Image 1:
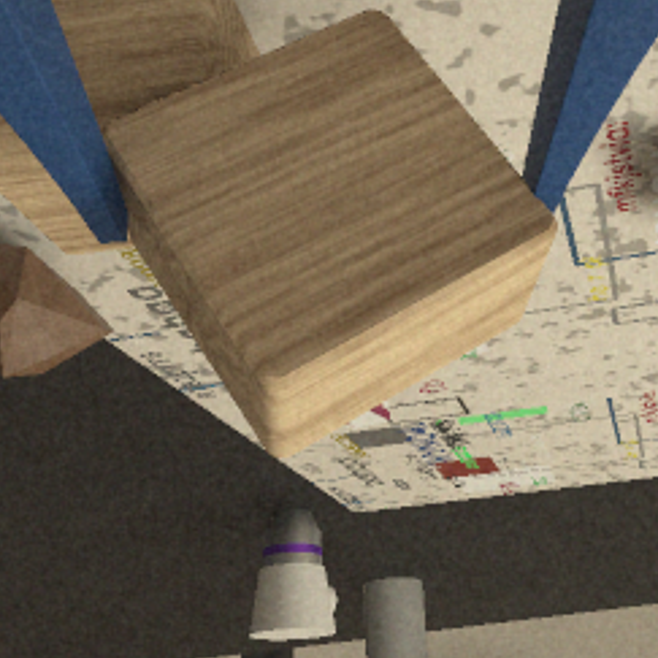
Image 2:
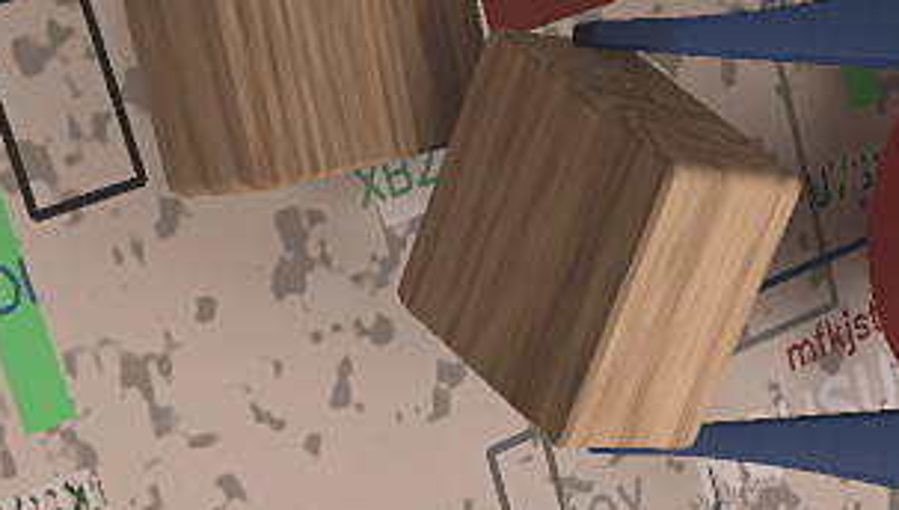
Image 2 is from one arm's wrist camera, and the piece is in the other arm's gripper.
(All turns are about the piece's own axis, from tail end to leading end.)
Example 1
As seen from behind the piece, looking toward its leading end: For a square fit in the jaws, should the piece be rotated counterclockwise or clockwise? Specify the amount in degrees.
30.7° clockwise
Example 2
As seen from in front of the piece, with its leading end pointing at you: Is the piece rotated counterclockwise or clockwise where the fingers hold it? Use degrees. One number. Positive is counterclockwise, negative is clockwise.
-30.7
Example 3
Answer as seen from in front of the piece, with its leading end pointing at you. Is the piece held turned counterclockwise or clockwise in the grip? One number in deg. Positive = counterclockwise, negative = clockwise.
-30.7
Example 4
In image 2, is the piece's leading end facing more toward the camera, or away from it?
Toward
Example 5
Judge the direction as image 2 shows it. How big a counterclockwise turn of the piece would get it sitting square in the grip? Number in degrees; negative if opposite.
+30.7
